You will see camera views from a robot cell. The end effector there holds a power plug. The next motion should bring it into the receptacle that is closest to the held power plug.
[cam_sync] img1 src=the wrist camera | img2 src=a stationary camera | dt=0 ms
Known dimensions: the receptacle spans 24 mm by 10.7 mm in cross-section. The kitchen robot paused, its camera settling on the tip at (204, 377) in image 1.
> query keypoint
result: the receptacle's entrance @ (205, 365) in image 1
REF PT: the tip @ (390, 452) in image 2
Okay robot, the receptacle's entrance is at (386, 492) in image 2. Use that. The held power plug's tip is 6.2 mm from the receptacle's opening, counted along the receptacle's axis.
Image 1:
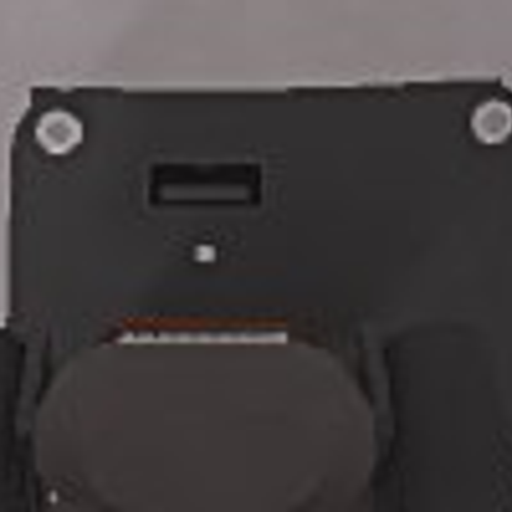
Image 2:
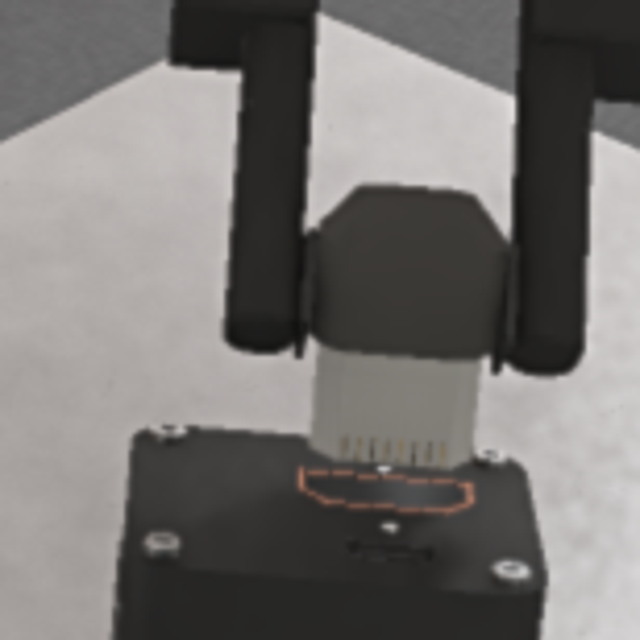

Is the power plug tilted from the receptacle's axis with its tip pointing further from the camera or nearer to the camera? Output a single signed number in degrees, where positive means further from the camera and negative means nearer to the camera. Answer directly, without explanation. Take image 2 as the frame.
0

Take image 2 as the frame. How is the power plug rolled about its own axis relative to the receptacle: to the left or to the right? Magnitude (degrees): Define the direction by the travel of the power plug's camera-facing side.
0 degrees

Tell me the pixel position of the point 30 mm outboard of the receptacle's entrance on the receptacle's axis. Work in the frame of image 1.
(204, 419)

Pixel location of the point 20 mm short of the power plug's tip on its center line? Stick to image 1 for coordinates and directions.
(204, 414)

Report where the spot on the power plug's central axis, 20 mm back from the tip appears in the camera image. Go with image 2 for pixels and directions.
(403, 324)

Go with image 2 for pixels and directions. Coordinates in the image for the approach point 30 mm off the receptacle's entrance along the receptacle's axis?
(406, 300)

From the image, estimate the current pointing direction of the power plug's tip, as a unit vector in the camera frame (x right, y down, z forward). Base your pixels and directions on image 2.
[-0.08, 0.96, 0.29]

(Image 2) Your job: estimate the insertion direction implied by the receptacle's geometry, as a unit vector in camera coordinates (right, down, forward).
[-0.08, 0.95, 0.29]

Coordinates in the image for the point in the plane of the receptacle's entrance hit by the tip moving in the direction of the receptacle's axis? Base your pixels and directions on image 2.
(386, 491)

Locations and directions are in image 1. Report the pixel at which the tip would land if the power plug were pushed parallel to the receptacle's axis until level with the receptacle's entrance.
(204, 368)

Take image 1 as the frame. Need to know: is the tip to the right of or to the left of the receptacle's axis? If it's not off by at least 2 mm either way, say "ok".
ok

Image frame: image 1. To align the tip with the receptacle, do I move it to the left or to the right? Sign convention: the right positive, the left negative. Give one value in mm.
0.0
